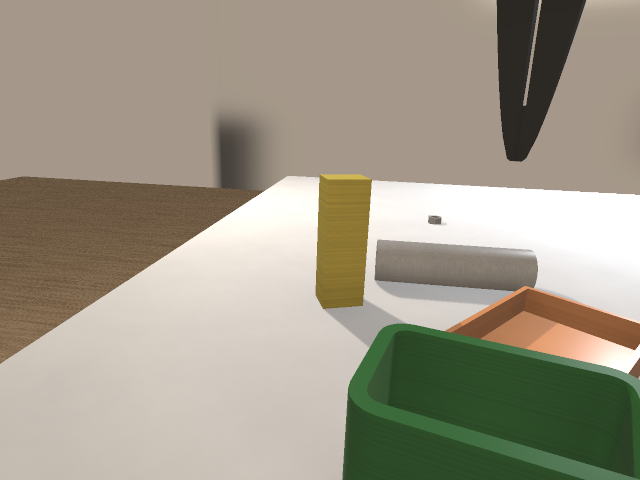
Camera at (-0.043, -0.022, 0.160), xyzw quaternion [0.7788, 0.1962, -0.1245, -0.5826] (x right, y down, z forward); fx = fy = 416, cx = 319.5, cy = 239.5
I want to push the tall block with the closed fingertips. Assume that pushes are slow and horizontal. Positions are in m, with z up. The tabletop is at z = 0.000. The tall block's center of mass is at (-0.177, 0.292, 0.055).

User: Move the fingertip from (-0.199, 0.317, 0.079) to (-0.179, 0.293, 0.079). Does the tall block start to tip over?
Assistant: Yes
